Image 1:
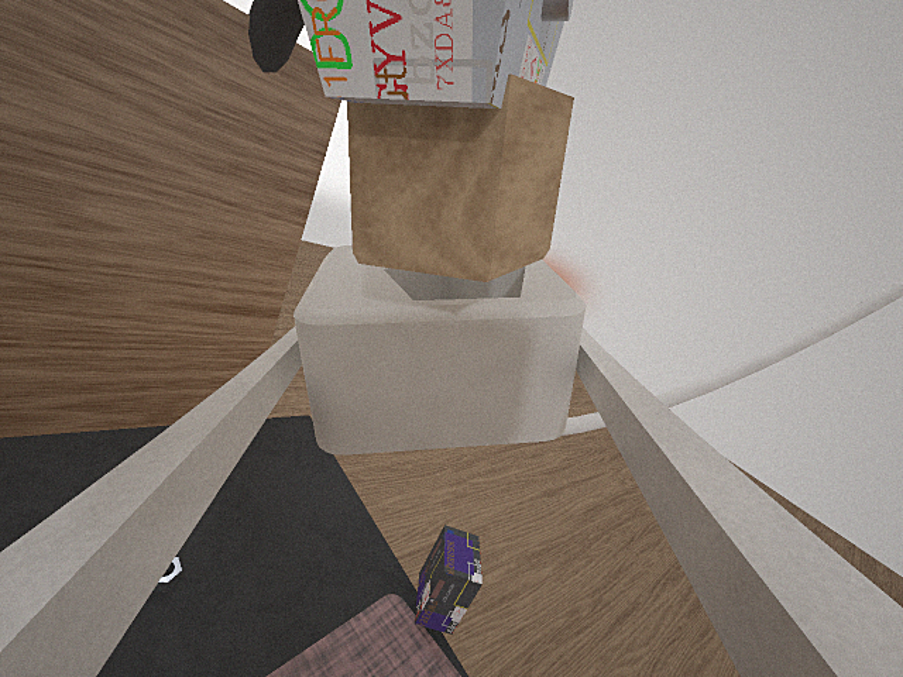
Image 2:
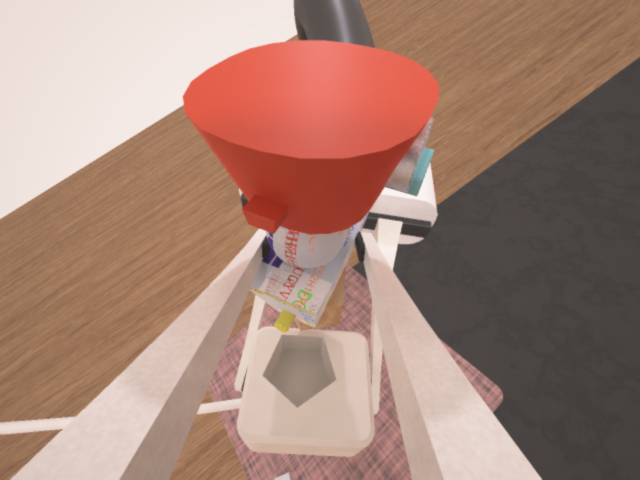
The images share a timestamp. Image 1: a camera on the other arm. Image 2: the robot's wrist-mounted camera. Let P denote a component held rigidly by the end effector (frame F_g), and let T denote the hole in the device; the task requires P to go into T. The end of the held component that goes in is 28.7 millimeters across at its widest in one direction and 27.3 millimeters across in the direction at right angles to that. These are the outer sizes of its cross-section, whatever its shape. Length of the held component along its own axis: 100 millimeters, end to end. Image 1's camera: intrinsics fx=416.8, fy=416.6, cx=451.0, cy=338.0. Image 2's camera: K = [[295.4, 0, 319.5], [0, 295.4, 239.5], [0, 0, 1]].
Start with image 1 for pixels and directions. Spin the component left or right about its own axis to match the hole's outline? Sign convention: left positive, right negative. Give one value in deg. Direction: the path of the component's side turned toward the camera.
-23
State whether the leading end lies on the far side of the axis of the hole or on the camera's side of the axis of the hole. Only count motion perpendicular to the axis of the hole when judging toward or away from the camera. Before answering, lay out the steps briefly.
Image 1: leading end at (447, 253), hole at (458, 275)
Image 2: leading end at (315, 304), hole at (300, 365)
Let g be the gap along the axis, d the offset away from image 1's camera, and s the offset to the right in image 1
s ≈ -2.0 mm
In image 1 it looks 3.2 mm out along the axis: 0.95 g + 0.32 d = 3.2
In image 2 it looks 26.7 mm out along the axis: 0.32 g - 0.94 d + 0.12 s = 26.7
Solving: g = 11.7 mm, d = -24.7 mm
Final answer: Camera's side
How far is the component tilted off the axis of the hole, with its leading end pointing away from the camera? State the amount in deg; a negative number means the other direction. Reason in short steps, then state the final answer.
If it were straight, the component would be seen about 74° from end-on
It's seen about 77° from end-on
Its tail end leans 77 - 74 = 3° away from the camera, so its leading end points towards the camera
Final answer: -3
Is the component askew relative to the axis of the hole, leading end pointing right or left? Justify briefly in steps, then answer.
Leading end at (447, 253)
20 mm back along its center line: (456, 98)
If it were straight, that would be at (448, 97)
The difference has a component of 8.4 px right
At about 7.87 px/mm, that's 8.4 / 7.87 = 1.1 mm
Its tail end leans asin(1.1 / 20) = 3° that way, so its leading end points left
Final answer: Left
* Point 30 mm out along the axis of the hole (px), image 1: (461, 115)
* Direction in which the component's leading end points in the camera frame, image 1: [-0.06, 0.91, 0.42]
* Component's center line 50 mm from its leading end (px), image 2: (315, 235)
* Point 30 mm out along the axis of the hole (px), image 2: (302, 337)
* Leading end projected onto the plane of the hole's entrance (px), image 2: (313, 316)
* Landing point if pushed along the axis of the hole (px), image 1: (447, 324)
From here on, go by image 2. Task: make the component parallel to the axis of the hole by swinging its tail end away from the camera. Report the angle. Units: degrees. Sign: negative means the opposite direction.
2
